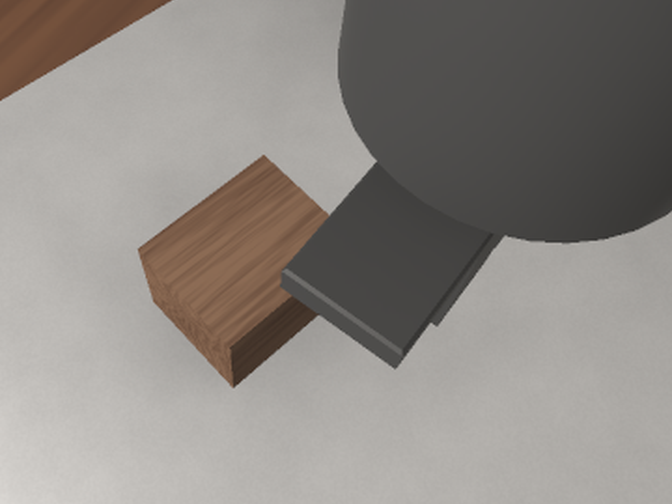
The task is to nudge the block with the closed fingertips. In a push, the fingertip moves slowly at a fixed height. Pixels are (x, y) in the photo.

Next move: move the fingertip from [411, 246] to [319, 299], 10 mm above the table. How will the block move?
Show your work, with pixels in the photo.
In the photo, it goes mostly left.
The center of mass is at [248, 273]. Projected to the push's height, it's at [248, 282].
The push's line passes below the center of mass.
Pushing left, below the center of mass, turns it clockwise.
Answer: It slides, and turns clockwise by about 20° (seen from above).
